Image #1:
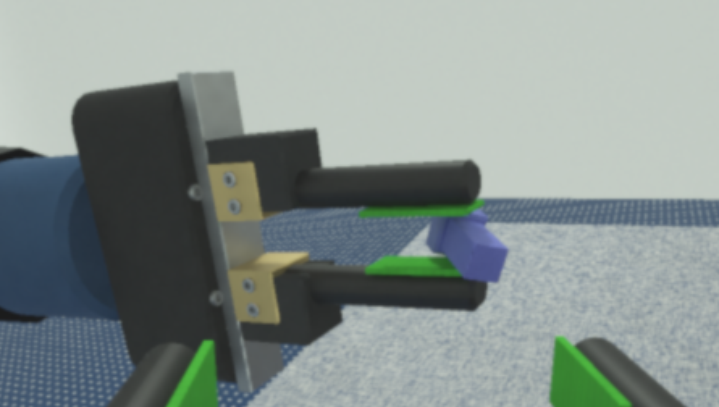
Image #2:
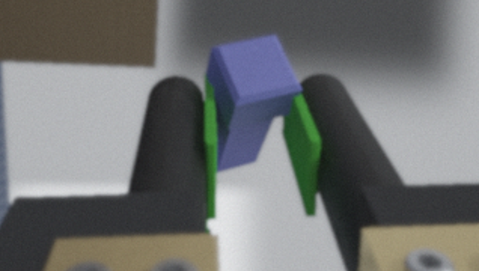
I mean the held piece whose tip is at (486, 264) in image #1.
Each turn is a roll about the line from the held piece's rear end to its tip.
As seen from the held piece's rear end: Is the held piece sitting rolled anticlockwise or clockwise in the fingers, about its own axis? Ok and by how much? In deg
Anticlockwise, 18 degrees
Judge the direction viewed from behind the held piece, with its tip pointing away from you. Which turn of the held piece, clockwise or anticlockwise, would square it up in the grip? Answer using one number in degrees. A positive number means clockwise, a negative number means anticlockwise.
+18
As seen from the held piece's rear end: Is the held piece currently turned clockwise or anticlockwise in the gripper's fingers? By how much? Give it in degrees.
Anticlockwise, 18 degrees
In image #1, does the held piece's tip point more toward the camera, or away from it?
Toward
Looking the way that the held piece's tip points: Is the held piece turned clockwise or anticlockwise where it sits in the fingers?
Anticlockwise
